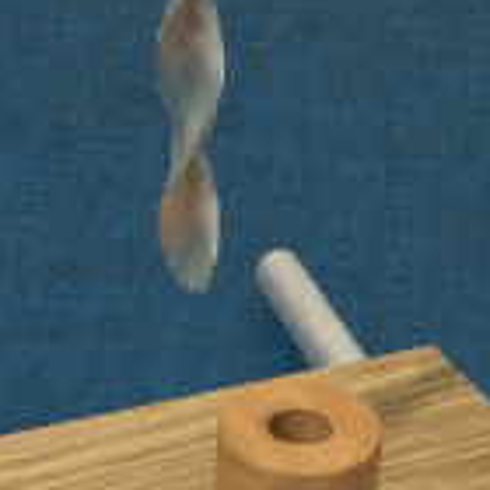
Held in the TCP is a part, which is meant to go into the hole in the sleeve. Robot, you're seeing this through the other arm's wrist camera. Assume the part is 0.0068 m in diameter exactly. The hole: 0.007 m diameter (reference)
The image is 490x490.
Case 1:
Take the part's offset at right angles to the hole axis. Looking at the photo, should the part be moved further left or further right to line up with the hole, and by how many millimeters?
Further right, 12.5 mm
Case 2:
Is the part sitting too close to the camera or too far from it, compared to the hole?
Too far
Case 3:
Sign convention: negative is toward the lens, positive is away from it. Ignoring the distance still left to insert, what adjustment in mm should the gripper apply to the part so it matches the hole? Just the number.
-14.3
